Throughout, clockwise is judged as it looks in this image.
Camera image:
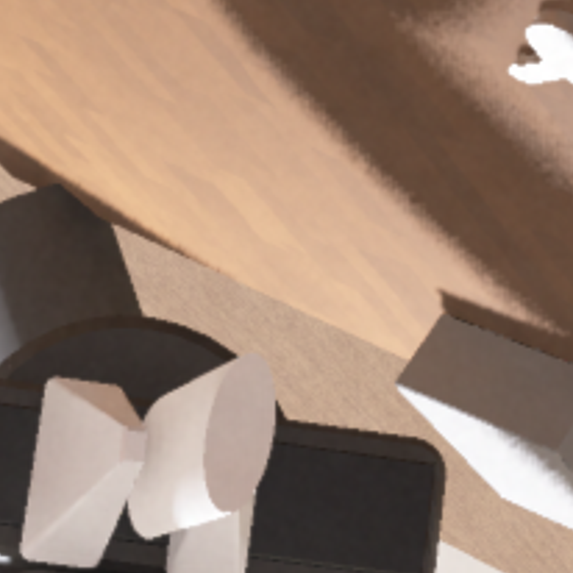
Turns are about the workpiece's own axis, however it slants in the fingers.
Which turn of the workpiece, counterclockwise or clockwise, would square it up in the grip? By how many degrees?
3° counterclockwise
